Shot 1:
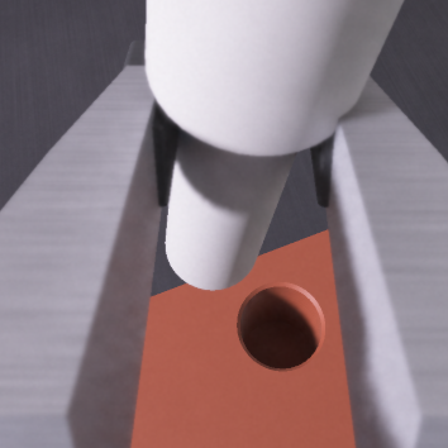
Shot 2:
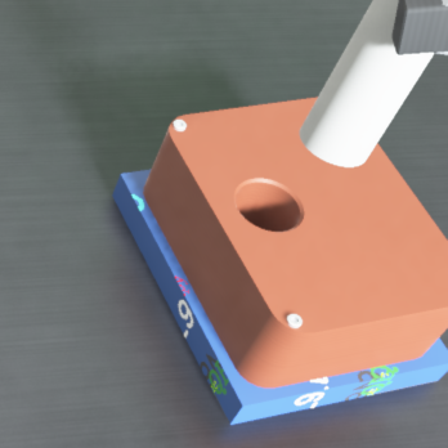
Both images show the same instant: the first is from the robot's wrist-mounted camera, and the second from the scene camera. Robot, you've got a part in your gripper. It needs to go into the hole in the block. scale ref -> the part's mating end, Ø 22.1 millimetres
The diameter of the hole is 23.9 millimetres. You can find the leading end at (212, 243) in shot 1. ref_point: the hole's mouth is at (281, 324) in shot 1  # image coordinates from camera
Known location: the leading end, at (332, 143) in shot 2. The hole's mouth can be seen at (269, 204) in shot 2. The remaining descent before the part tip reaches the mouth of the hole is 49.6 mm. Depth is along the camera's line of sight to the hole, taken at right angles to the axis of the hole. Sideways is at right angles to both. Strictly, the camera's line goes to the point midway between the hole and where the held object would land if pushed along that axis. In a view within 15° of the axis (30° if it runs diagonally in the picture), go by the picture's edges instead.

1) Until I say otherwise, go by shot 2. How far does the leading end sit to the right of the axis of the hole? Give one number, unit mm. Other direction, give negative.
8.0

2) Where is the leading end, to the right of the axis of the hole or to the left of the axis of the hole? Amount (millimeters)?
Right, 8.0 mm

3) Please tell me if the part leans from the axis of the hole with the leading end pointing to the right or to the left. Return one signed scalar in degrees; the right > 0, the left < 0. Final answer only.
0

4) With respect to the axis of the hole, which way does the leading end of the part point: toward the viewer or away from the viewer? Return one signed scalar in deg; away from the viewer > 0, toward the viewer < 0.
-8

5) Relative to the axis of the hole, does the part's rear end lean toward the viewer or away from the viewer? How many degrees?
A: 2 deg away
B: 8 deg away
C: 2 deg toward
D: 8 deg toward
B

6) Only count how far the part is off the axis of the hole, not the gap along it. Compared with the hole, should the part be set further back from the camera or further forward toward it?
Further back

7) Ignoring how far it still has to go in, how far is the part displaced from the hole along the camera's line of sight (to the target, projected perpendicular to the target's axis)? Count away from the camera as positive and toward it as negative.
-16.6 mm

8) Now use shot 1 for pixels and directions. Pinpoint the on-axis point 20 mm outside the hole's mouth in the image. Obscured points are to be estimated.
(284, 296)

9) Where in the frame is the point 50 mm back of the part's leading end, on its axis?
(238, 130)

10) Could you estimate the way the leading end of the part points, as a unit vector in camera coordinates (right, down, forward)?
[-0.13, 0.62, 0.77]

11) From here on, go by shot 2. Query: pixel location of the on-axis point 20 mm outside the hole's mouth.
(290, 166)

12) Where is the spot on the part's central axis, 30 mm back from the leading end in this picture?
(380, 64)

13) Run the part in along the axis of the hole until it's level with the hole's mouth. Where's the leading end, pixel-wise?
(273, 243)

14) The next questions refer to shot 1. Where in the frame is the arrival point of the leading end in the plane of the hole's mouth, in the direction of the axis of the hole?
(218, 323)

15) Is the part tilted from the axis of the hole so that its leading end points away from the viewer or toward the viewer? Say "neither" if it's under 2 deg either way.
Away

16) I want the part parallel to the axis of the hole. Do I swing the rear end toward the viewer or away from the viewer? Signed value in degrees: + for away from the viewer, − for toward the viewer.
4

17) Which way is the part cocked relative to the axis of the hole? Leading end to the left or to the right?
Left

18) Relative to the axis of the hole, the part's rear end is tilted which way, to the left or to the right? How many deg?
Right, 8 deg
